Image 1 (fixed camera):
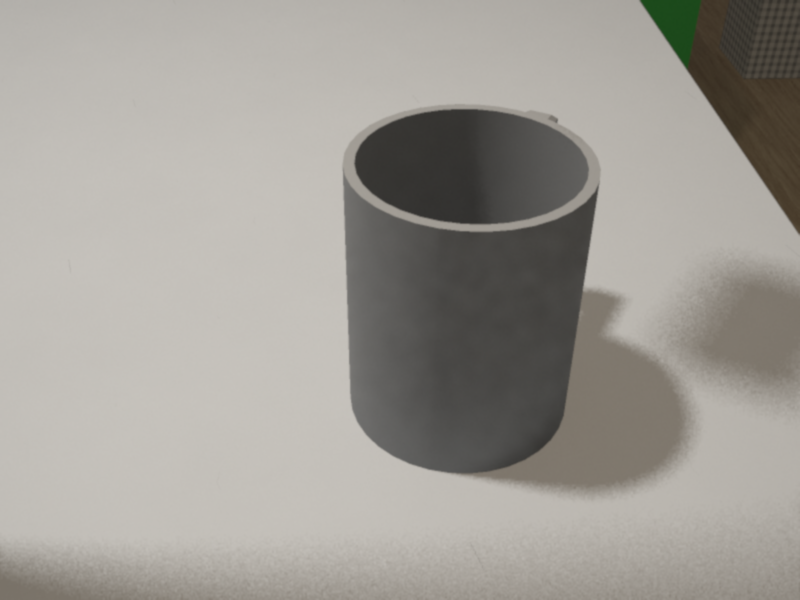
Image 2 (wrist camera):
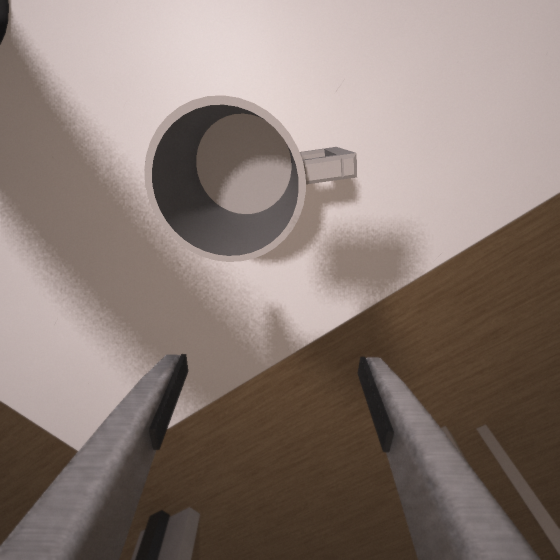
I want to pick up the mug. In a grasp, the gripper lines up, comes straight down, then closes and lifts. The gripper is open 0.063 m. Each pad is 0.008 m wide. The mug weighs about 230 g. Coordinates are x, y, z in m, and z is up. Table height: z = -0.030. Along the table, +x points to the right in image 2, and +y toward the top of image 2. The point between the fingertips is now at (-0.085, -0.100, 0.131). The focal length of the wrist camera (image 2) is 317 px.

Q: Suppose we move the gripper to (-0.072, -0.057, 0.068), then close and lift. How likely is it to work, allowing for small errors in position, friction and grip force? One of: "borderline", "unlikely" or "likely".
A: unlikely

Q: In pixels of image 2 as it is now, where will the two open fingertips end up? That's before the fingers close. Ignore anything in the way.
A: (236, 206) and (365, 209)
